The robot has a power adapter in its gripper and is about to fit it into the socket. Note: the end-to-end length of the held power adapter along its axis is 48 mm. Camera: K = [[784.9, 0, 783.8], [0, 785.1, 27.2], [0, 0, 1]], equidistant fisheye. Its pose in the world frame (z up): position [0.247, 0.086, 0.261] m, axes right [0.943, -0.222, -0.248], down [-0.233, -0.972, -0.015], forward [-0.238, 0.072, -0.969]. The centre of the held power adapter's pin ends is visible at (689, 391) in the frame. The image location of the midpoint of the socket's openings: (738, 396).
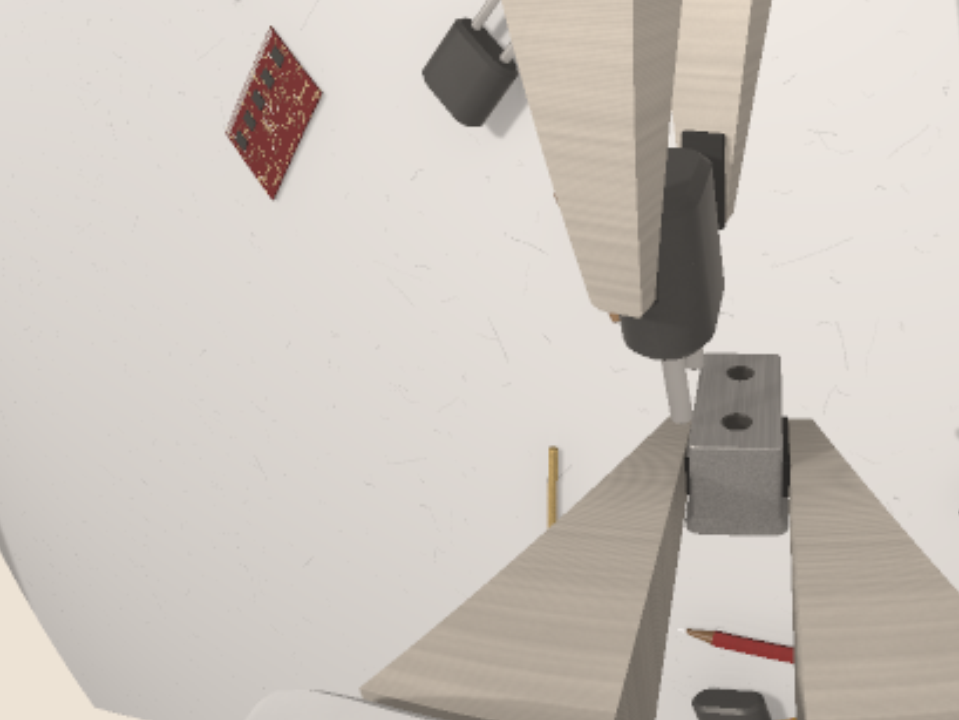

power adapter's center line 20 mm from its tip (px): (676, 309)
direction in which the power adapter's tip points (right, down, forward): [0.07, 0.98, 0.17]
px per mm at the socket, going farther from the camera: 2.6
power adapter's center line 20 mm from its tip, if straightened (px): (685, 307)
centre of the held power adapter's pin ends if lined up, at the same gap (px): (738, 384)
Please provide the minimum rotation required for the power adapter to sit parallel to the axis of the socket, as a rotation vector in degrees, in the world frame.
[-4, 2, -4]
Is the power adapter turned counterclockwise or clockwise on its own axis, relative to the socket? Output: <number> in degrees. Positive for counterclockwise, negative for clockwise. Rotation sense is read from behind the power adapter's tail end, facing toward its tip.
-3
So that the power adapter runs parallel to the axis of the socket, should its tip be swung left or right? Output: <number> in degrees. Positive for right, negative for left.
-5
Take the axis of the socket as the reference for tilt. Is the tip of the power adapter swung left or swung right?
It's swung right.
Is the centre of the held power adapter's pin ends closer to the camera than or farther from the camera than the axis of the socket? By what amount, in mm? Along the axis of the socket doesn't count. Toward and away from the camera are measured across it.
2.3 mm closer
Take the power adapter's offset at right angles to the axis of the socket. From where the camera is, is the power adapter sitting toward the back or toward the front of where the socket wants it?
front
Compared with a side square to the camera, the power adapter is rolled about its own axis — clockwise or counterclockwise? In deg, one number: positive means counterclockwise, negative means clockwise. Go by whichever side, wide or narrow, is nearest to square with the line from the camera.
-13
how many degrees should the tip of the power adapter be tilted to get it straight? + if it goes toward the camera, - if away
+2°
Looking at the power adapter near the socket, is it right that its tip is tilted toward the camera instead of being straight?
No
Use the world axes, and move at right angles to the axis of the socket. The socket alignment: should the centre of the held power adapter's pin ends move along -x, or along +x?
+x
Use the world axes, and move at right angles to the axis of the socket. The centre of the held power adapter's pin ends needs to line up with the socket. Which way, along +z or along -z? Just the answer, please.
-z
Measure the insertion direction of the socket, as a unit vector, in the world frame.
[-0.27, -0.95, -0.13]
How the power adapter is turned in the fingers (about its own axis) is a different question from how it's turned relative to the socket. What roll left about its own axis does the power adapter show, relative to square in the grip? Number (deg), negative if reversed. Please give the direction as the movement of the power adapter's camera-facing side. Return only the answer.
-12
